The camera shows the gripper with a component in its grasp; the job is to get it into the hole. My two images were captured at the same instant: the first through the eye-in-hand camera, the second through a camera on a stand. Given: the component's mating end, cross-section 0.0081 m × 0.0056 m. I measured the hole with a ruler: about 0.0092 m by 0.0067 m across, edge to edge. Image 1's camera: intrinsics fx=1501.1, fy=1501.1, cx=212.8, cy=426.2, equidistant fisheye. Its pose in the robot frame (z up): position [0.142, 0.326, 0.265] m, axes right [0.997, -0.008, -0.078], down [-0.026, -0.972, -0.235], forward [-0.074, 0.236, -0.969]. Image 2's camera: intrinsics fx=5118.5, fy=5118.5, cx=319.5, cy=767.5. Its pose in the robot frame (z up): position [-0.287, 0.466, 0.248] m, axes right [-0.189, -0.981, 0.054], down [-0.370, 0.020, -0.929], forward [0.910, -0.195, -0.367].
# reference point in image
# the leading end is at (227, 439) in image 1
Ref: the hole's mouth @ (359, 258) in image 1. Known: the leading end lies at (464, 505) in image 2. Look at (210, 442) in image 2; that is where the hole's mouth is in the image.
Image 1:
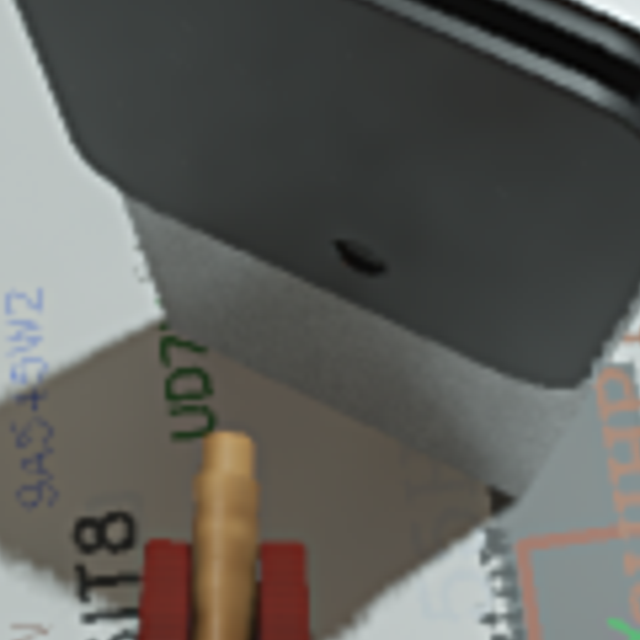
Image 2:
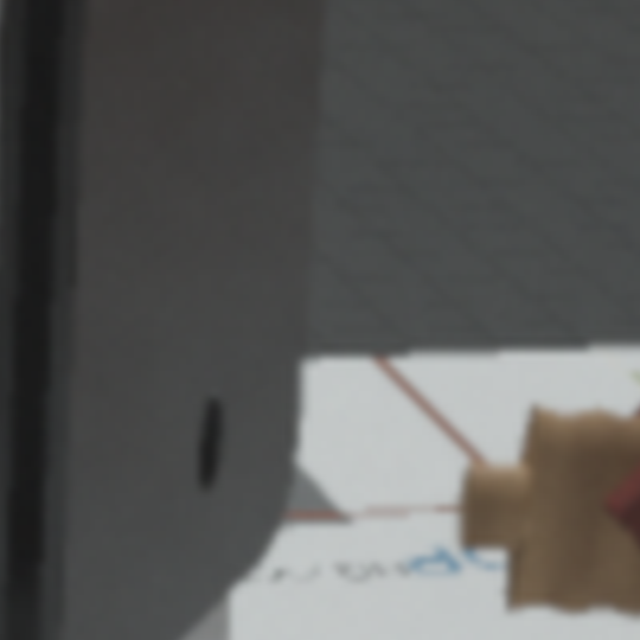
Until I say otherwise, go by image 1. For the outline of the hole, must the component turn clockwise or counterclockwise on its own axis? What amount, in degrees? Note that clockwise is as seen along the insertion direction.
clockwise, 2°

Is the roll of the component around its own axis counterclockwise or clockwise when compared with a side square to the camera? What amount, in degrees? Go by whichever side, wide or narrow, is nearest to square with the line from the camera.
Can't tell exactly from this view: somewhere between 7° clockwise and 27° counterclockwise. A closer look or another angle would help.

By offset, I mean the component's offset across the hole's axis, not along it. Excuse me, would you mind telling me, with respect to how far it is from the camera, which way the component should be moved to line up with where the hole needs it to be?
Nearer the camera

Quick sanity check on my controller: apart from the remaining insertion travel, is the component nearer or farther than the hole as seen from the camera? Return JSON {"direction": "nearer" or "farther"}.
{"direction": "farther"}

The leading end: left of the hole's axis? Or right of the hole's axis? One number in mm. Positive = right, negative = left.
-3.7

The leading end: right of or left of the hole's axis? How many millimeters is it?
left, 3.7 mm

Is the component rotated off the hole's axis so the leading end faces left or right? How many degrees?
left, 27°
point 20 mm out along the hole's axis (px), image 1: (279, 412)
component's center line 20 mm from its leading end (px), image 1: (224, 620)
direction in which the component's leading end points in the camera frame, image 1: [0.02, -0.98, 0.18]
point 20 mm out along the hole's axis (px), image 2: (423, 473)
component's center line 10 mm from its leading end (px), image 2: (573, 511)
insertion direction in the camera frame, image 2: [-0.95, -0.16, 0.26]
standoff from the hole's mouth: 25.0 mm
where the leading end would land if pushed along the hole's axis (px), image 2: (196, 465)
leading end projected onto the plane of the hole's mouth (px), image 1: (328, 247)

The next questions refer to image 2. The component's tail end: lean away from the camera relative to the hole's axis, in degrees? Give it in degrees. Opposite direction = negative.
26
